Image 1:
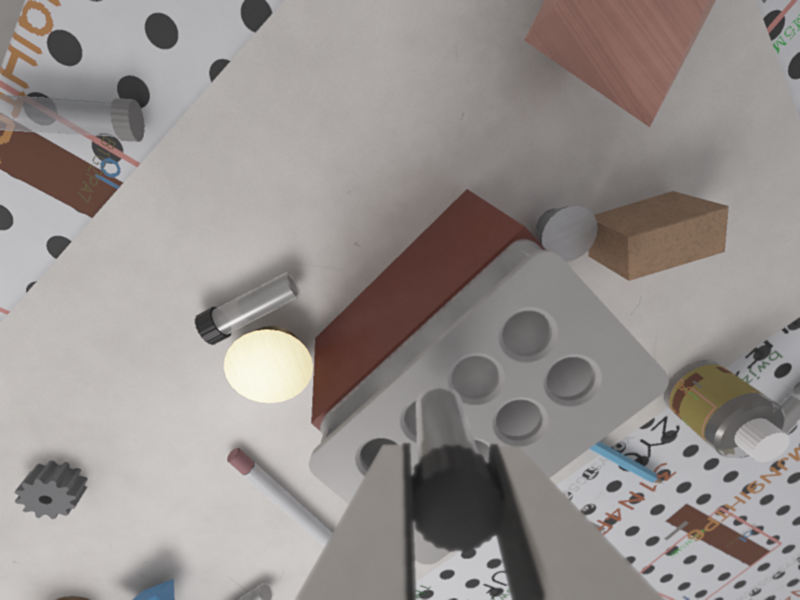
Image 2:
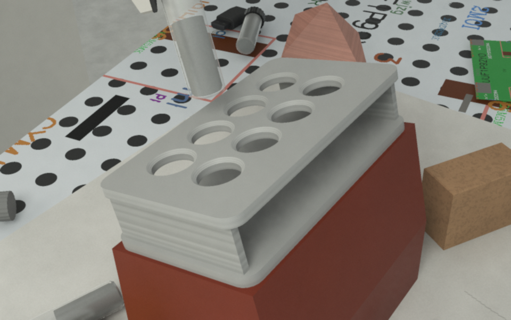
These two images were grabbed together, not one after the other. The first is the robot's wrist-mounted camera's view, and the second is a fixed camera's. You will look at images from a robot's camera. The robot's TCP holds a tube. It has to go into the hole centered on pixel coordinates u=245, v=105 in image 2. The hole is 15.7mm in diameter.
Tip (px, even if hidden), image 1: (438, 405)
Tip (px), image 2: (208, 93)
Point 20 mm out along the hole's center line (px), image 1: (487, 411)
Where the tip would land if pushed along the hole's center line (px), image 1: (436, 389)
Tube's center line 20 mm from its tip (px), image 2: (193, 43)
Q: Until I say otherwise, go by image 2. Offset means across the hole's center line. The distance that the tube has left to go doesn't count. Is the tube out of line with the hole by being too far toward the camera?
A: Yes
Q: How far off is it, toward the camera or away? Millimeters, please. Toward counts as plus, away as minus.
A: +3.7 mm
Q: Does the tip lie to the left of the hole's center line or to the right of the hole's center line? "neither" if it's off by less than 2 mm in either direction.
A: Left
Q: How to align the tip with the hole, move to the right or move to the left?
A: Right
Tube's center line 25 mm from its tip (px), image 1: (445, 443)
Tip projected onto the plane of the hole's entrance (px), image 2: (215, 117)
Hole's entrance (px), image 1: (476, 379)
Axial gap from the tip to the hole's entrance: 10.4 mm
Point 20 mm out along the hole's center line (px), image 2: (233, 58)
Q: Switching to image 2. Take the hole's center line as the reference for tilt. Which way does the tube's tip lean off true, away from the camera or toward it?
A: Toward
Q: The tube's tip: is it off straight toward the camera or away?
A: Toward, by 7°.
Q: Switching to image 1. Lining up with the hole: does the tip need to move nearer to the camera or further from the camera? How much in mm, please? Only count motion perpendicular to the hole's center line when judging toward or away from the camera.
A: 0.2 mm nearer
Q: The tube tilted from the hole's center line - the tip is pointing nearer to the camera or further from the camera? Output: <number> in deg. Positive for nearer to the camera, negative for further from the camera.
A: -7
